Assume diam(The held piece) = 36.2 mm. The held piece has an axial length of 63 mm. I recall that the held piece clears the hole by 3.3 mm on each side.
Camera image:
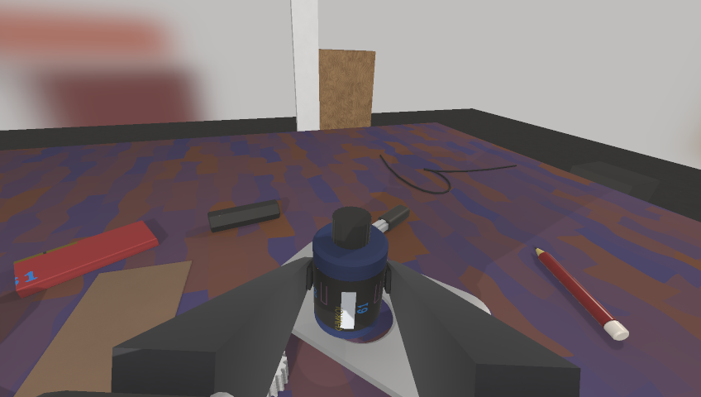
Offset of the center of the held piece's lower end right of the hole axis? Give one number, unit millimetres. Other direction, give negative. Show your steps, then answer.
Bottom at [346, 311], hole at [360, 310]
Gap along the axis ≈ 16.2 mm
Pushed straight in, it lands at [346, 331]
Its miss has a component of 12.6 px left
Scale that way ≈ 1.65 px/mm
Offset = 12.6 / 1.65 = 7.6 mm
Answer: -7.6
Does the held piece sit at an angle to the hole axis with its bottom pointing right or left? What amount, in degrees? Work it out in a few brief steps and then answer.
Bottom at [346, 311]
50 mm back along its center line: [350, 238]
If it were straight, that would be at [350, 238]
The difference has a component of 0.6 px right
At about 2.11 px/mm, that's 0.6 / 2.11 = 0.3 mm
Its top leans asin(0.3 / 50) = 0° that way
Answer: 0°
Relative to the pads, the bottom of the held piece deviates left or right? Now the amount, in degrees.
0°
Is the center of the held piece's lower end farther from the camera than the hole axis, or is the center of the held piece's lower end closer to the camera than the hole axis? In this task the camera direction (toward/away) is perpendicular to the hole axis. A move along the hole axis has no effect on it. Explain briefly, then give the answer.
Bottom at [346, 311], hole at [360, 310]
Gap along the axis ≈ 16.2 mm
Pushed straight in, it lands at [346, 331]
Its miss has a component of 22.1 px closer to the camera
Scale that way ≈ 1.4 px/mm
Offset = 22.1 / 1.4 = 15.8 mm
Answer: Closer
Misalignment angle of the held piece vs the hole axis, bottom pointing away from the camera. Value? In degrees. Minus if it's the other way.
0
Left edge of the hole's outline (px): [326, 307]
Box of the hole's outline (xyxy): [326, 285, 393, 340]
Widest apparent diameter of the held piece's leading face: 58 px
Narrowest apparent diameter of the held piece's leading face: 47 px
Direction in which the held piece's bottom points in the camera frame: [-0.04, 0.88, 0.47]
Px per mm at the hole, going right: 1.6
